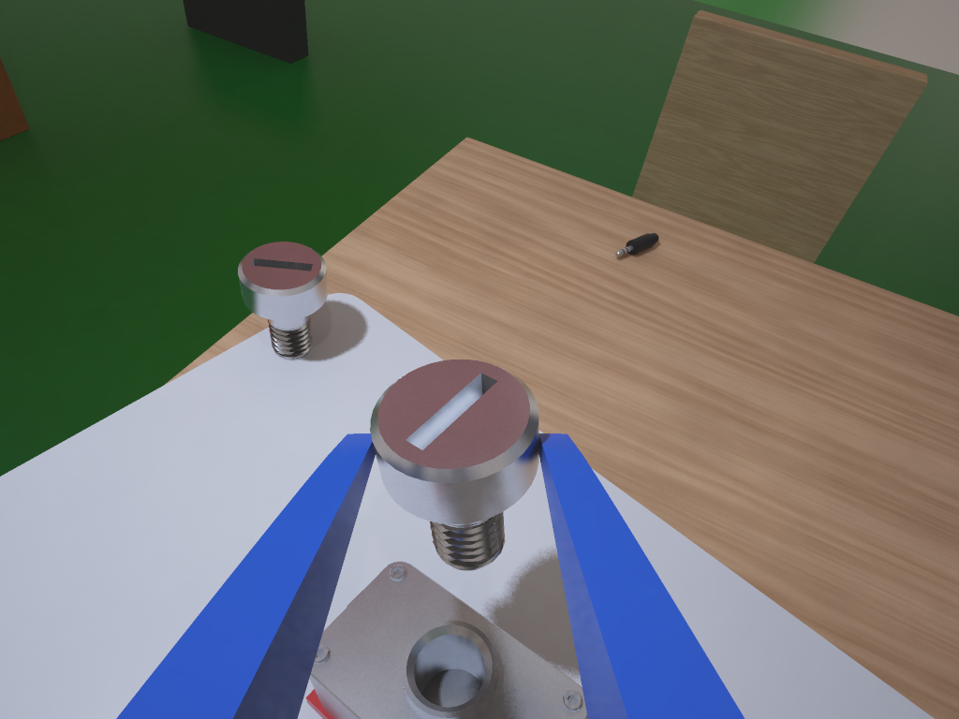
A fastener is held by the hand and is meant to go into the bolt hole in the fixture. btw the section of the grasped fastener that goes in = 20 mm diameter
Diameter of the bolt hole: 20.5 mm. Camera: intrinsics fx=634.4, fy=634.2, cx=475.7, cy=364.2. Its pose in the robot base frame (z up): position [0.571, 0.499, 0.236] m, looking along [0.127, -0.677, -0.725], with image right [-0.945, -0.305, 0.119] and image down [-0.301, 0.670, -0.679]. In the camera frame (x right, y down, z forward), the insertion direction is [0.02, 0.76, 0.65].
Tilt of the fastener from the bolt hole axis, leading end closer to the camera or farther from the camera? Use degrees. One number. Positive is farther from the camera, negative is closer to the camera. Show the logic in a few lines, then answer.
If it were straight, the fastener would be seen about 34° from end-on
It's seen about 33° from end-on
Its tail end leans 34 - 33 = 1° closer to the camera, so its leading end points farther from the camera
Answer: 1
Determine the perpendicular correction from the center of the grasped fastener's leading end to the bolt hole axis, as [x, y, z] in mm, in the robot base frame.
[0.1, 21.3, 1.3]
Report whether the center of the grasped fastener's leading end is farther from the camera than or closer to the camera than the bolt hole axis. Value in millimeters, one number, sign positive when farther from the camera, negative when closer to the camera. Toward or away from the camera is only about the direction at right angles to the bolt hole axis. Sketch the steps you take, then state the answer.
Leading end at [469, 540], bolt hole at [449, 666]
Gap along the axis ≈ 31.5 mm
Pushed straight in, it lands at [472, 599]
Its miss has a component of 64.2 px farther from the camera
Scale that way ≈ 3.26 px/mm
Offset = 64.2 / 3.26 = 19.7 mm
Answer: 19.7
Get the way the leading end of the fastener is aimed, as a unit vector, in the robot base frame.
[-0.20, 0.03, -0.98]
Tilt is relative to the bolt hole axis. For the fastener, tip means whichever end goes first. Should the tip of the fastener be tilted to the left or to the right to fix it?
The tip should be tilted to the left.
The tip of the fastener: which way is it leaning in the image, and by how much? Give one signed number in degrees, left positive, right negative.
-2°
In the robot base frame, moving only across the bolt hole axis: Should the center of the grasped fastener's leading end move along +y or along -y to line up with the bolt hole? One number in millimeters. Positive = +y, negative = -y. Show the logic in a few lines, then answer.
Move right ≈ -8.3 mm, along [-0.91, -0.39, 0.13]
Move farther from the camera ≈ -19.7 mm, along [0.38, -0.92, -0.12]
y: -8.3 × -0.39 + -19.7 × -0.92 = 21.4 mm
Answer: 21.4
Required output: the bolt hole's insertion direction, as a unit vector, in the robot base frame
[-0.17, 0.06, -0.98]
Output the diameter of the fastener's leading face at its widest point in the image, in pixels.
65 px
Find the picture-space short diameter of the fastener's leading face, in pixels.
56 px
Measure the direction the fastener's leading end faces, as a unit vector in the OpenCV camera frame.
[0.06, 0.75, 0.66]
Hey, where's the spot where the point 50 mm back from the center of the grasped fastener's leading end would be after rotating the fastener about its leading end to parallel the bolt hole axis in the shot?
[462, 411]
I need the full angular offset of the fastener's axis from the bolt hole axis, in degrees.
2°
